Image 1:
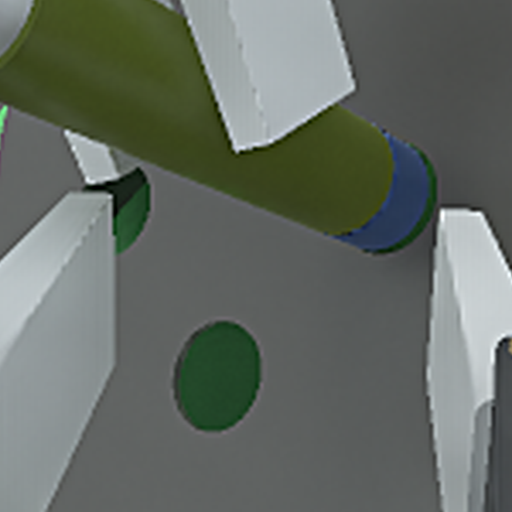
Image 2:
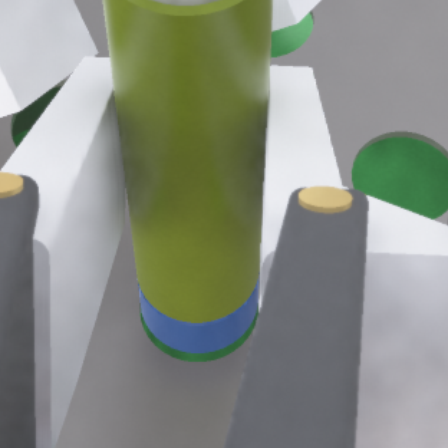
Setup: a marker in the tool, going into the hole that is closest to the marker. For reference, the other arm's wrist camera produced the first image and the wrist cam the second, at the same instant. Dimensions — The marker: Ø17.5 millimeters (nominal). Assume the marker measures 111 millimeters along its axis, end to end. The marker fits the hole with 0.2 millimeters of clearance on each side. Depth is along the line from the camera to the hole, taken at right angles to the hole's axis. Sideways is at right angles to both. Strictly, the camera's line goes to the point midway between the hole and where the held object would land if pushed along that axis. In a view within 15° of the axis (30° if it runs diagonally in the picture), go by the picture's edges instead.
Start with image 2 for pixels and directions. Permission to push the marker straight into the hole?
Yes. It's lined up and straight, so push it straight in.
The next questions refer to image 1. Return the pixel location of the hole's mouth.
[386, 197]
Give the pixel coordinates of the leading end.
[381, 195]
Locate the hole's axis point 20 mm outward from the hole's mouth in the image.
[312, 161]
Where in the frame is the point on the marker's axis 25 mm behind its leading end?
[286, 149]
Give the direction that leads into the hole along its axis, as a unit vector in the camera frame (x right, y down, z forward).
[0.51, 0.25, 0.82]
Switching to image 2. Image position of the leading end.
[199, 301]
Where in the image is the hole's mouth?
[199, 305]
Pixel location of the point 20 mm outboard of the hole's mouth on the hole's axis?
[197, 241]
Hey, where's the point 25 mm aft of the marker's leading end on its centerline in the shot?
[196, 216]
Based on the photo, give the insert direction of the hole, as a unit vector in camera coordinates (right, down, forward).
[-0.06, 0.60, 0.79]
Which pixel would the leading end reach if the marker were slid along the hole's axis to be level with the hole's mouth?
[199, 305]
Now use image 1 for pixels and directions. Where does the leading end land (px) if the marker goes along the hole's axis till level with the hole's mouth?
[386, 197]
